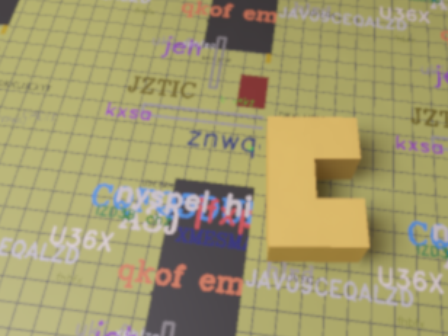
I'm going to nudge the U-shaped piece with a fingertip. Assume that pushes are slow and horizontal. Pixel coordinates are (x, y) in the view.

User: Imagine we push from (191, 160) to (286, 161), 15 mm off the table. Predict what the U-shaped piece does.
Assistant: It slides, and turns clockwise by about 15° (seen from above).
